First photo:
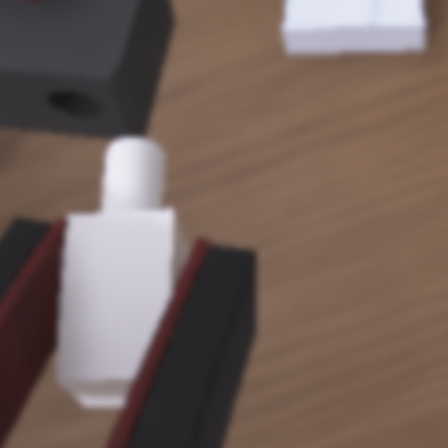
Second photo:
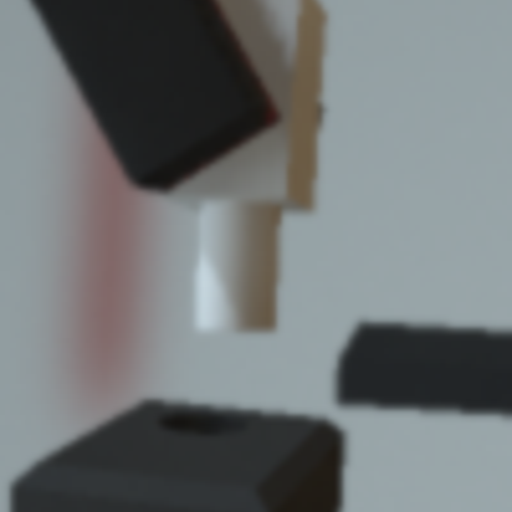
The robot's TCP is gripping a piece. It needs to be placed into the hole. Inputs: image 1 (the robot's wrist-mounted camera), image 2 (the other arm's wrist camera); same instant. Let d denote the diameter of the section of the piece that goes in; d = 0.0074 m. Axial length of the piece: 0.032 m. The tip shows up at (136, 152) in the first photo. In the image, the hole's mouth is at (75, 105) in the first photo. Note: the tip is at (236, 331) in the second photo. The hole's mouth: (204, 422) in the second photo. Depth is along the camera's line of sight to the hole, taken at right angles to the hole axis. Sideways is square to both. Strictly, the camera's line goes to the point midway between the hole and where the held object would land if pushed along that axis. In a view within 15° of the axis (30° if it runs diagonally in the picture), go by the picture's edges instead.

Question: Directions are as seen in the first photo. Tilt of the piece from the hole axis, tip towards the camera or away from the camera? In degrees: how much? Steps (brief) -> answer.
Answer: If it were straight, the piece would be seen about 66° from end-on
It's seen about 59° from end-on
Its tail end leans 66 - 59 = 7° towards the camera, so its tip points away from the camera
Answer: away, 7 degrees
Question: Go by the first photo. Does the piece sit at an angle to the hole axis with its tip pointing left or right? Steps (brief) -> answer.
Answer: Tip at (136, 152)
30 mm back along its center line: (125, 380)
If it were straight, that would be at (89, 382)
The difference has a component of 32.6 px right
At about 8.56 px/mm, that's 32.6 / 8.56 = 3.8 mm
Its tail end leans asin(3.8 / 30) = 7° that way, so its tip points left
Answer: left
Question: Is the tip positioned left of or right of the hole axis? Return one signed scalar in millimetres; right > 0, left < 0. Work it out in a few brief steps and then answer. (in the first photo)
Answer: Tip at (136, 152), hole at (75, 105)
Gap along the axis ≈ 6.3 mm
Pushed straight in, it lands at (146, 110)
Its miss has a component of 69.6 px right
Scale that way ≈ 7.38 px/mm
Offset = 69.6 / 7.38 = 9.4 mm
Answer: 9.4
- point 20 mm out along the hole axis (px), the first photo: (39, 244)
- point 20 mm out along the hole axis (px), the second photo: (217, 183)
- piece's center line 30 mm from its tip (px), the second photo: (254, 12)
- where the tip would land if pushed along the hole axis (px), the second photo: (232, 397)
